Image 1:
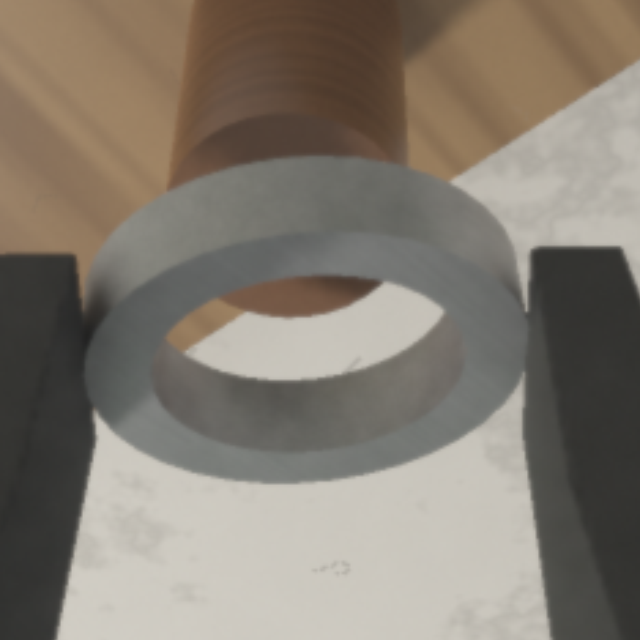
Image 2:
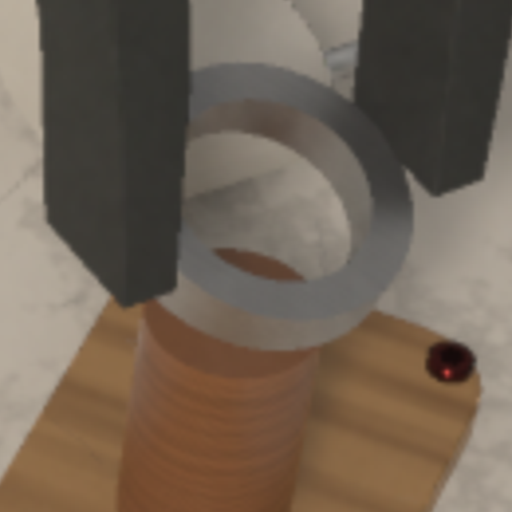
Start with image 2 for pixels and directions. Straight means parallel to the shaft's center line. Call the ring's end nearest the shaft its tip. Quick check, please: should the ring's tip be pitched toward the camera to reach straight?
Yes

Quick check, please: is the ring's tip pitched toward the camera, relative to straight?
No

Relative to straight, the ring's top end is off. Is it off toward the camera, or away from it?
toward

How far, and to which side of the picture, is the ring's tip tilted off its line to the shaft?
14° to the left

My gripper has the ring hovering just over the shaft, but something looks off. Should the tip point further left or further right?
Further right.

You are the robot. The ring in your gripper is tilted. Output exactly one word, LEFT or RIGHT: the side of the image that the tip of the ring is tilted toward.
LEFT

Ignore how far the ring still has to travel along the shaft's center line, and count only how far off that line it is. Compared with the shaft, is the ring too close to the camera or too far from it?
Too far

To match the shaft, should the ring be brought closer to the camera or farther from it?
Closer
